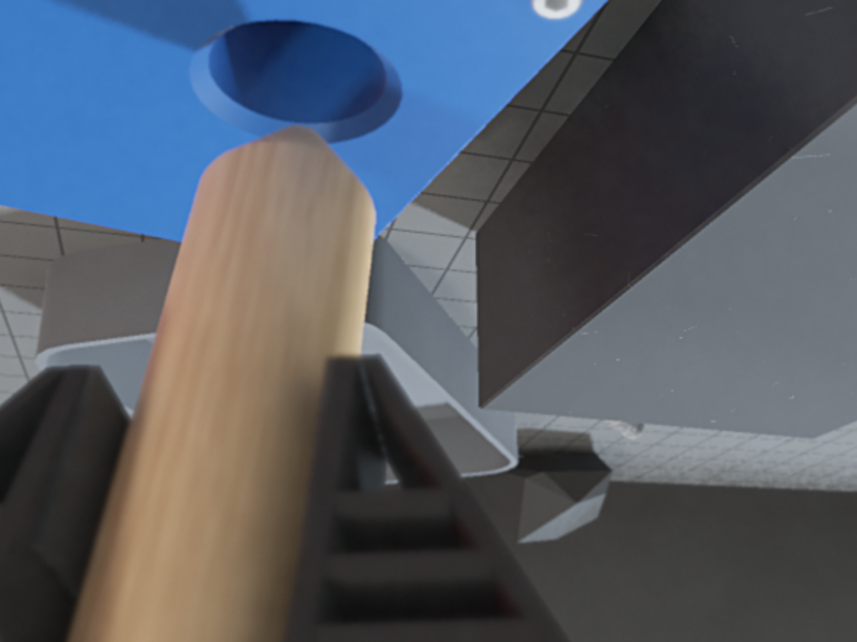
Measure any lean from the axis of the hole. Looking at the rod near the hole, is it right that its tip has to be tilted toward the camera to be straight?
Yes
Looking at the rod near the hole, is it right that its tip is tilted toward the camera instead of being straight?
No
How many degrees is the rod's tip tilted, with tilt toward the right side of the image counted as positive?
5°
